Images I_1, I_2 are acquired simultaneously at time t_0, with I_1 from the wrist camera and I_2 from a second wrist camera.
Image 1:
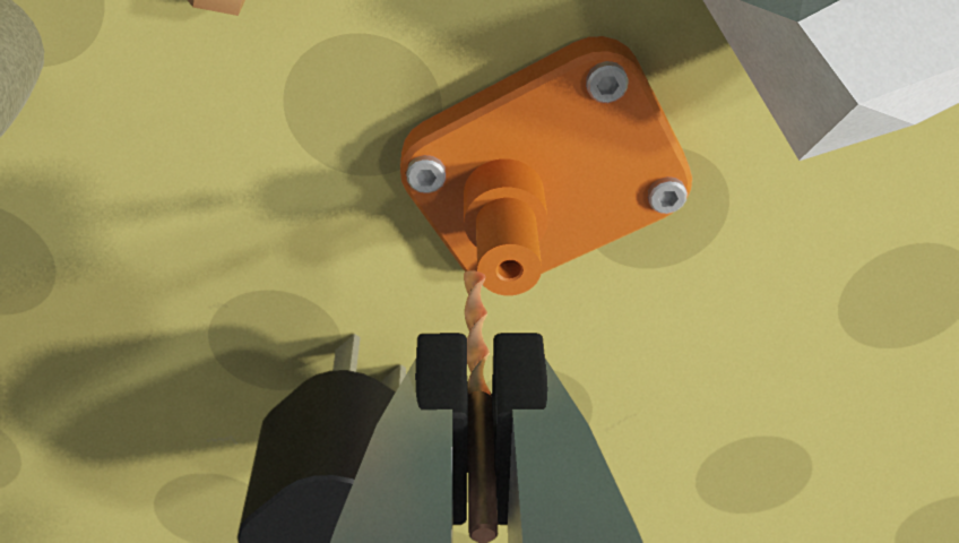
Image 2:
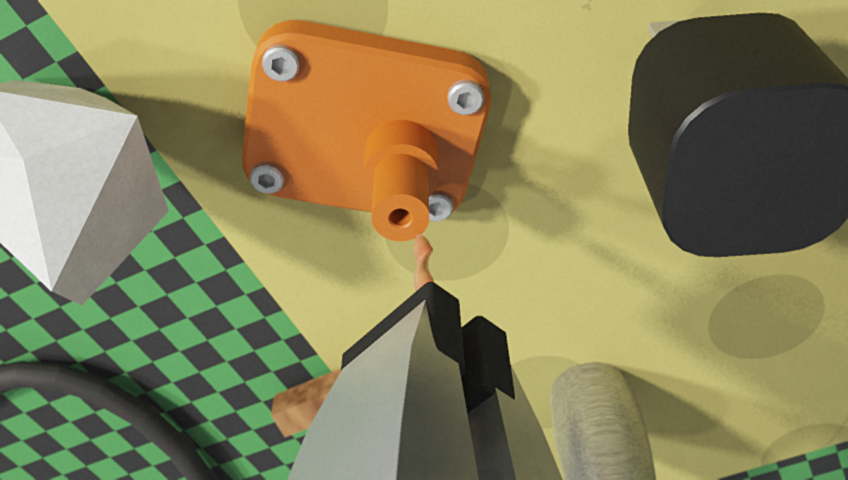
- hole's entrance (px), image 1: x=509, y=270
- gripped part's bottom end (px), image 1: x=474, y=275
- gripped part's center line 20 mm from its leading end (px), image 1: x=477, y=361
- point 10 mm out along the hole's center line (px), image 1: x=512, y=310
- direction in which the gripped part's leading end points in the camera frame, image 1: [-0.02, -0.60, 0.80]
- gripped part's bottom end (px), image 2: x=423, y=240
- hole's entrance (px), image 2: x=400, y=218
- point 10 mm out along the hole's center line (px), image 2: x=400, y=253
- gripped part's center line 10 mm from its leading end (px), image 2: x=424, y=276
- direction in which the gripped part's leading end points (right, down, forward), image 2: [-0.01, -0.60, 0.80]
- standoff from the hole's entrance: 1.4 mm
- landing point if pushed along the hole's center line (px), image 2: x=423, y=235
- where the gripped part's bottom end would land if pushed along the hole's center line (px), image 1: x=474, y=269

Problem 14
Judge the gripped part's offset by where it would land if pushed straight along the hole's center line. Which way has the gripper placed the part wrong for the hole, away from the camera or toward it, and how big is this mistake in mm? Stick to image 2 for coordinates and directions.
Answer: Away from the camera, 3.9 mm.

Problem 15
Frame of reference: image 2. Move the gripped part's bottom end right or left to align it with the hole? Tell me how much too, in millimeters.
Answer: 4.0 mm left

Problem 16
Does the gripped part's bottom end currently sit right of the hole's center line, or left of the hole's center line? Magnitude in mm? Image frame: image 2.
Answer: 4.0 mm right
